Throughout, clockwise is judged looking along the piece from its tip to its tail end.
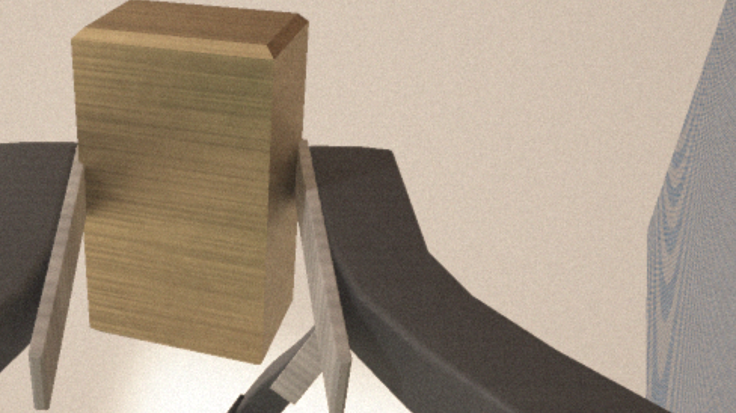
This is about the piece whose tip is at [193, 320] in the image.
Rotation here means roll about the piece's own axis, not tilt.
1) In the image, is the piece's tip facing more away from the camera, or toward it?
Away
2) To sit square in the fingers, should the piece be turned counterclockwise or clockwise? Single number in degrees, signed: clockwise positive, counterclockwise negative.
19
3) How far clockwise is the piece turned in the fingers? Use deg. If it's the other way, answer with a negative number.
-19
